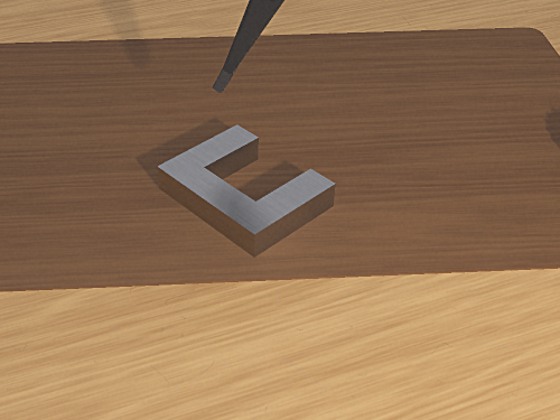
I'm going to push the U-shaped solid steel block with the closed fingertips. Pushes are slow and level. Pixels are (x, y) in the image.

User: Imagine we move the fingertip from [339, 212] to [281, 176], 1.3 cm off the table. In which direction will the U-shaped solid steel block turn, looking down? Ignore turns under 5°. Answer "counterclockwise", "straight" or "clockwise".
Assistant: counterclockwise
